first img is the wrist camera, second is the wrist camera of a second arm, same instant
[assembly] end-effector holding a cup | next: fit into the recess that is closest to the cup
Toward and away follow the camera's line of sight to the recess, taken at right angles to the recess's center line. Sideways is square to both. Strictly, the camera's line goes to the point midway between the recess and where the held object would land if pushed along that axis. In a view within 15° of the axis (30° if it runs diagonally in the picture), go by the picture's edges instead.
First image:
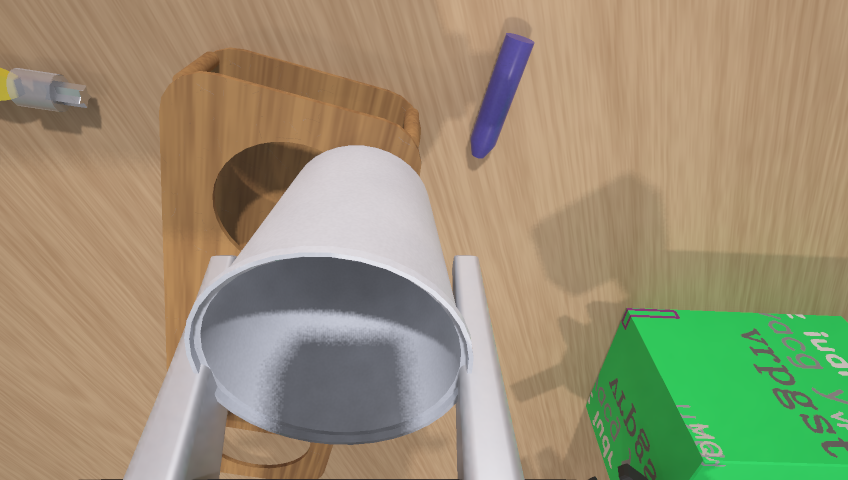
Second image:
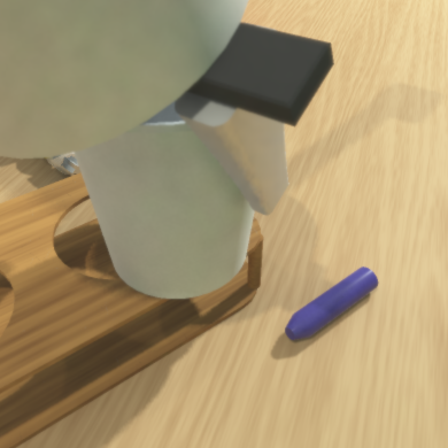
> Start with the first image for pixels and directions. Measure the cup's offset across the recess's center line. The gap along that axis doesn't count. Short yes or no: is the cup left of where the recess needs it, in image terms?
No

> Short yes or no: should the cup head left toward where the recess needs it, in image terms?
Yes

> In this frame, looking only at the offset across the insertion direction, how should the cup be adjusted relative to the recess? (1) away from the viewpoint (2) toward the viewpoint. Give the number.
1

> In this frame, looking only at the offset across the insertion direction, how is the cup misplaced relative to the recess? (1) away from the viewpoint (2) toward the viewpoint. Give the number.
2
